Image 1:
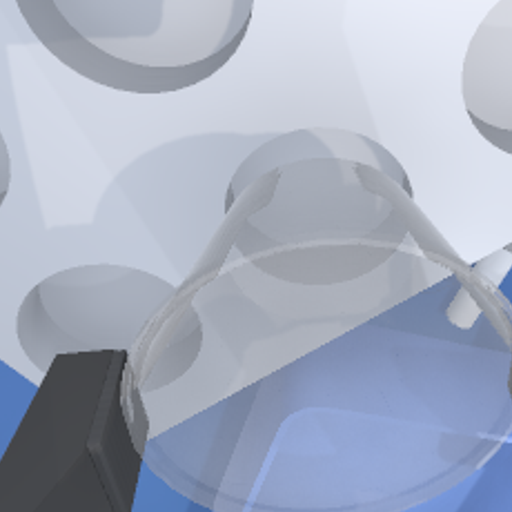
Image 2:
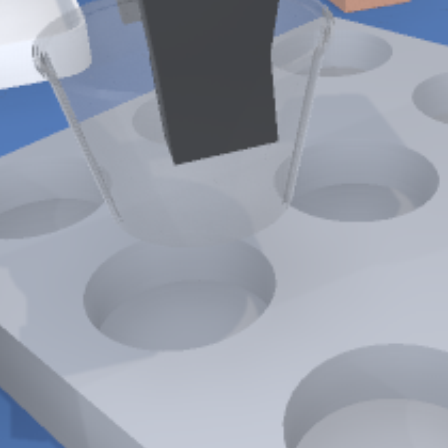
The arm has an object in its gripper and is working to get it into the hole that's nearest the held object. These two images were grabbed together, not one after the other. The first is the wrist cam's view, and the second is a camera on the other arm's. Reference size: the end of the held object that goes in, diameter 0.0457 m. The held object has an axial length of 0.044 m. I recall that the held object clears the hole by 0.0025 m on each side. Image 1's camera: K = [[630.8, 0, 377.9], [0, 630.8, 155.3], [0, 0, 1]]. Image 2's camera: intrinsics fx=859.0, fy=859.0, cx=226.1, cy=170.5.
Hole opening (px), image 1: x=320, y=211
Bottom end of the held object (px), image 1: x=323, y=246
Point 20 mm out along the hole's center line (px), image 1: x=323, y=257
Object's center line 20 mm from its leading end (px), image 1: x=327, y=306
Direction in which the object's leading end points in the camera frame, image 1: [-0.12, -0.48, 0.87]
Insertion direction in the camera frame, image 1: [-0.12, -0.48, 0.87]
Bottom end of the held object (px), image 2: x=201, y=194
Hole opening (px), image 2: x=179, y=285
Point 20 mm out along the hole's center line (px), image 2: x=171, y=222
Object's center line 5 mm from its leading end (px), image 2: x=199, y=177
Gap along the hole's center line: 26.5 mm
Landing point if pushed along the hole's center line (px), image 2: x=210, y=279
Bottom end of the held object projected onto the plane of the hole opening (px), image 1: x=319, y=185
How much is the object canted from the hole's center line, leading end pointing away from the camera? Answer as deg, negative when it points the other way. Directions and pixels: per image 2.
0.0
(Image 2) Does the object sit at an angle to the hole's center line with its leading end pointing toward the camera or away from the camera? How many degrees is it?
0.0 degrees
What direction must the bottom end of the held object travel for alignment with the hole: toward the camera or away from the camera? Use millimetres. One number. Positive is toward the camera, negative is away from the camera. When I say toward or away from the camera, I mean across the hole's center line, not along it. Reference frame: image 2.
0.9
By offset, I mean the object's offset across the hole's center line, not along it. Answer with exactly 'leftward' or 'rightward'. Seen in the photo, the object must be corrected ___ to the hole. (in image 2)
leftward
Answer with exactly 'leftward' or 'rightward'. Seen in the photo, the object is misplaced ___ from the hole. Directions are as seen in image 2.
rightward
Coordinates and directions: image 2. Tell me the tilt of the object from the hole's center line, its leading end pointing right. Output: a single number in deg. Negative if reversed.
0.0
